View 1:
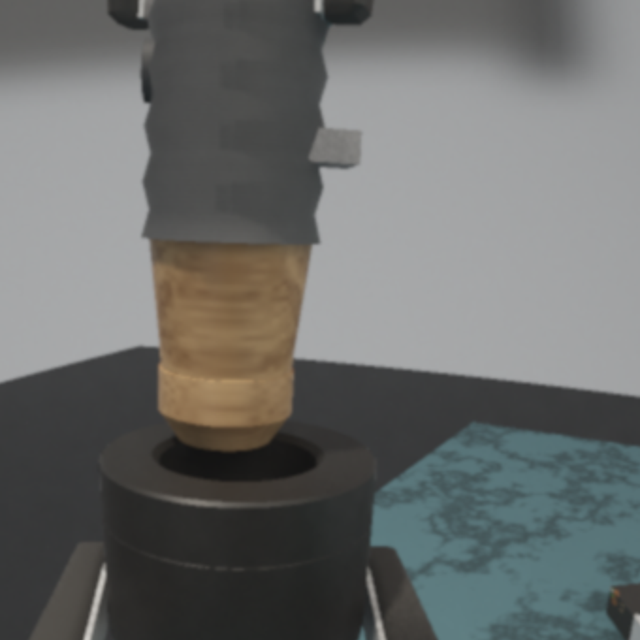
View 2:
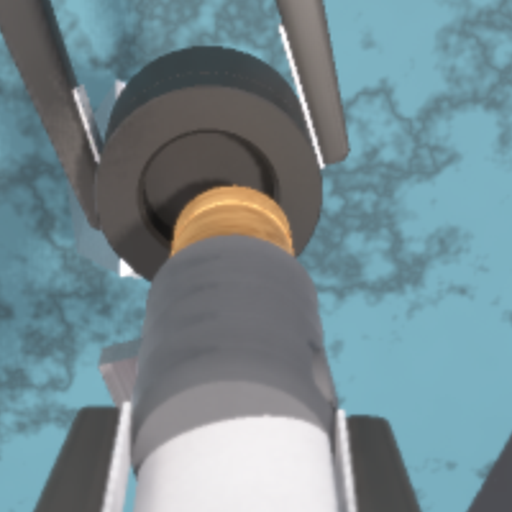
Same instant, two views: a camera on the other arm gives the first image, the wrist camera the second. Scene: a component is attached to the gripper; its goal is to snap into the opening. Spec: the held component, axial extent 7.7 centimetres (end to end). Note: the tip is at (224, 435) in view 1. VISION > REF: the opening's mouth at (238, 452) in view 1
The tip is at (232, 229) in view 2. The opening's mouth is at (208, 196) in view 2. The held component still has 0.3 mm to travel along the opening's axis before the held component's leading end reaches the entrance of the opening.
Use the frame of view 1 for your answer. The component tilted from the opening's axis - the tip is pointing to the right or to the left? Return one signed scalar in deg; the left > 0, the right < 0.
2
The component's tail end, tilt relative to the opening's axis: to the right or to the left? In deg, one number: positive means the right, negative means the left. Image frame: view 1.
2
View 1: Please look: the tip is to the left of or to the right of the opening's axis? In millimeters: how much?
Left, 1.9 mm
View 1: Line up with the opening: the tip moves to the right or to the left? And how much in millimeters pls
Right, 1.9 mm
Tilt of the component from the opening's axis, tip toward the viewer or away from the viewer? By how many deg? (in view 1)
Away, 1°
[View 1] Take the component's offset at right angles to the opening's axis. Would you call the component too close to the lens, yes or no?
No
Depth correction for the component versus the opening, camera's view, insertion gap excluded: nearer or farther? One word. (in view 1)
nearer
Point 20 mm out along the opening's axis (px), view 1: (240, 294)
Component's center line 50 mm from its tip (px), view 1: (237, 56)
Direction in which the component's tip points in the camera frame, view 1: [-0.03, 0.95, 0.32]
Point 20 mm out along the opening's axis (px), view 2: (209, 255)
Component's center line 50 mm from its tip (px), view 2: (232, 419)
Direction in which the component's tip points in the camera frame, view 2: [0.00, -0.49, 0.87]
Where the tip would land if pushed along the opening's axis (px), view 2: (232, 228)
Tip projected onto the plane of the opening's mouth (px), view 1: (224, 438)
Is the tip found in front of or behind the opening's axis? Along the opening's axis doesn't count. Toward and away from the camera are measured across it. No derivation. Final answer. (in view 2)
Behind
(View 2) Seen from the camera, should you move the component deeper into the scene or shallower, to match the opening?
Shallower
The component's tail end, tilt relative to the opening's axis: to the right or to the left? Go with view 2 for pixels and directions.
Left
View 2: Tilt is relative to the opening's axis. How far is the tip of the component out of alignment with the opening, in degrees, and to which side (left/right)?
2 degrees, right
